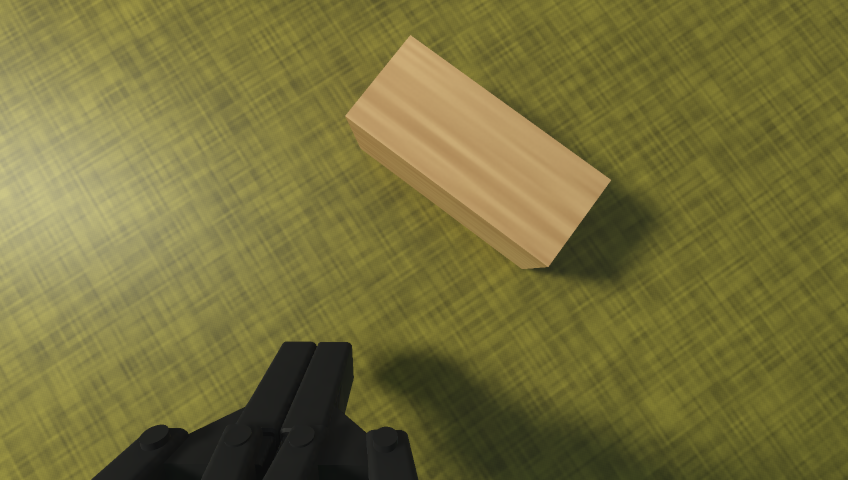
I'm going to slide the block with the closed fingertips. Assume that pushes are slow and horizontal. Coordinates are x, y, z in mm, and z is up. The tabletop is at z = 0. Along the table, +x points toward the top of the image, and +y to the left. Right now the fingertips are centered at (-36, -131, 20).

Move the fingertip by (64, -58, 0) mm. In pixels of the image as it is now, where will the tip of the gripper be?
(532, 126)

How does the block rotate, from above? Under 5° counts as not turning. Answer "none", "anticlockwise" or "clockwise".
anticlockwise
